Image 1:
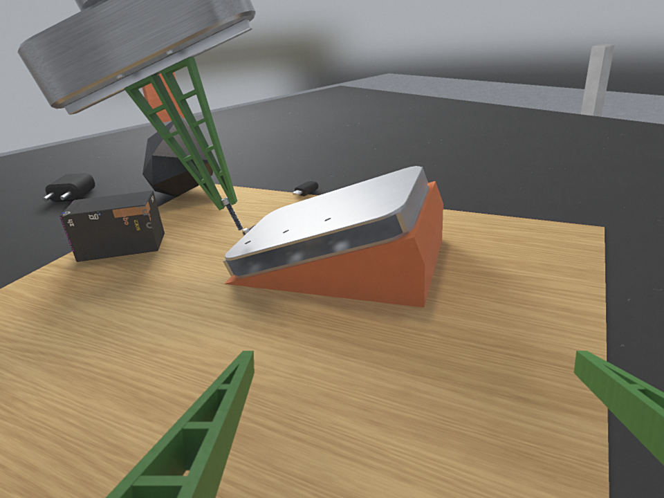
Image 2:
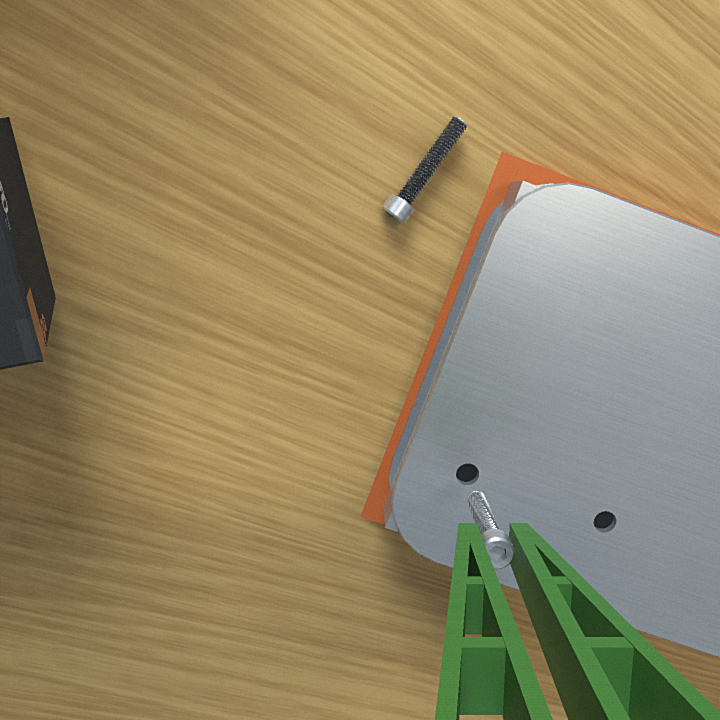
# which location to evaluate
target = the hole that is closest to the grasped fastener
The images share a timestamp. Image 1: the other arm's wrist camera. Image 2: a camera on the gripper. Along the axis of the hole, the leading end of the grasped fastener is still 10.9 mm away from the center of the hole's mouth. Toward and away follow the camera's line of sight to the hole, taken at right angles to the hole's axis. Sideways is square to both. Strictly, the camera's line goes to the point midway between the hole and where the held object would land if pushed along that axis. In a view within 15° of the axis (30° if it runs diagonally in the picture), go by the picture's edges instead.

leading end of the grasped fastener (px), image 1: (241, 229)
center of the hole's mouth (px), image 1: (247, 242)
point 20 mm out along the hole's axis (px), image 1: (235, 218)
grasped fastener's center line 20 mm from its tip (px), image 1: (228, 204)
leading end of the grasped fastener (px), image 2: (476, 499)
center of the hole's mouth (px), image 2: (467, 474)
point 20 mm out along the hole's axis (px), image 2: (481, 511)
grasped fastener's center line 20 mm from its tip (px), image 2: (493, 542)
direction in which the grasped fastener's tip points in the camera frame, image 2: [0.00, -0.22, 0.98]
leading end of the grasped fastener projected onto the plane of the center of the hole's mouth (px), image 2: (469, 479)
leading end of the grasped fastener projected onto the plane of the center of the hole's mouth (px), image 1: (248, 242)
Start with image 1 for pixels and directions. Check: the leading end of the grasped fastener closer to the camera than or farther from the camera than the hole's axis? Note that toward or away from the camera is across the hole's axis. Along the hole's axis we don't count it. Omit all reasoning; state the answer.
closer
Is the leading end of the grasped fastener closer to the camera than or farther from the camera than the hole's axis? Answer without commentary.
closer
